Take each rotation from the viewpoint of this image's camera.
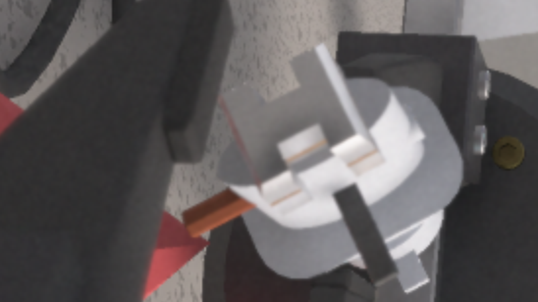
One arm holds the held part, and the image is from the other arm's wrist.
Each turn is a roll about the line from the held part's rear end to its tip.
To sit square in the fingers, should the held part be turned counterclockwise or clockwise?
Clockwise
